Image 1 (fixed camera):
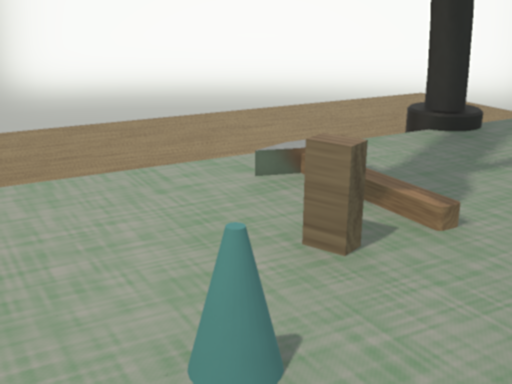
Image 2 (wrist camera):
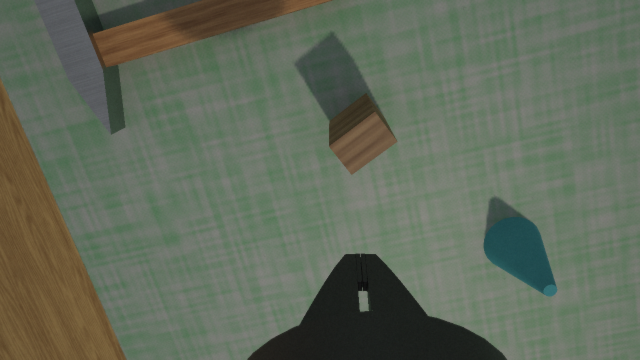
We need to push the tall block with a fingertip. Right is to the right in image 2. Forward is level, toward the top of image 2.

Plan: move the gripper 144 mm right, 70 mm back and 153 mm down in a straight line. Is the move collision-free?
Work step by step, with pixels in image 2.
Path of the gripper's tip: [360, 258] to [547, 248]
Height above the table: 167 mm to 14 mm
After 187 mm, a finger hits the cone at [550, 285].
Answer: No.
